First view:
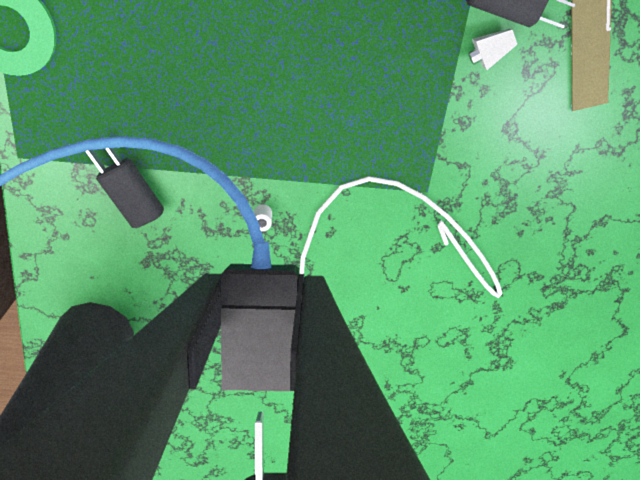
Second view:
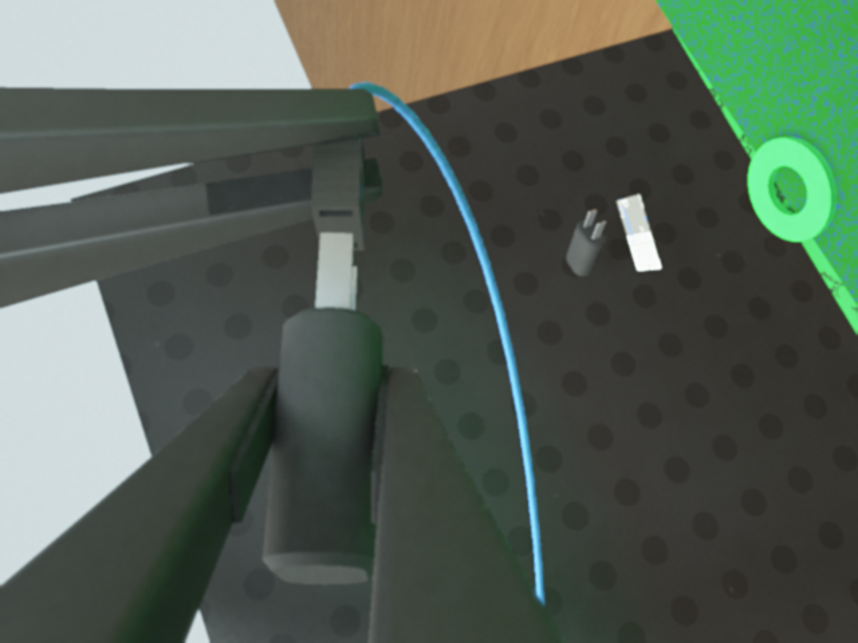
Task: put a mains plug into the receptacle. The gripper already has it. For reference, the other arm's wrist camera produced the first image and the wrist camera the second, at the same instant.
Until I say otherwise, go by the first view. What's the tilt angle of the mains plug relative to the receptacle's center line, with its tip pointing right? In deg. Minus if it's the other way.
-1

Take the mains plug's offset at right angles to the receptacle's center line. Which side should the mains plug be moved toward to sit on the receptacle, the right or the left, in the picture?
left

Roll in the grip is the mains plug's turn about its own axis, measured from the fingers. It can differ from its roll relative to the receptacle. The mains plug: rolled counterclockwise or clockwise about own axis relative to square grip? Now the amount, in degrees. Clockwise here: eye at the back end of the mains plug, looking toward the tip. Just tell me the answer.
0 deg

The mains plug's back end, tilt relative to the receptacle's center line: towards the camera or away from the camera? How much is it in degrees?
2 deg towards
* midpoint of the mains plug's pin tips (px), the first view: (284, 416)
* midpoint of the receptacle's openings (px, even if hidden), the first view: (260, 382)
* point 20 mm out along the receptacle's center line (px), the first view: (260, 458)
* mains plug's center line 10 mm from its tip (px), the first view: (285, 453)
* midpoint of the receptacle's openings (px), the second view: (338, 229)
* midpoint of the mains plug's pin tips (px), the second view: (339, 250)
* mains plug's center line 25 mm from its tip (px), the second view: (333, 363)
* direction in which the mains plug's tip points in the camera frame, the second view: [-0.01, -0.90, 0.44]
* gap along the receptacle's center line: 9 mm
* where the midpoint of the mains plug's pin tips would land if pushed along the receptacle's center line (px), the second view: (340, 214)
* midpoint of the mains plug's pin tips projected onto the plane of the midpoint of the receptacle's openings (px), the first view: (285, 382)

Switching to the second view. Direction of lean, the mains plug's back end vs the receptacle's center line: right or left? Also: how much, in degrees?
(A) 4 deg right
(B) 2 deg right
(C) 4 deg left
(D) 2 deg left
D
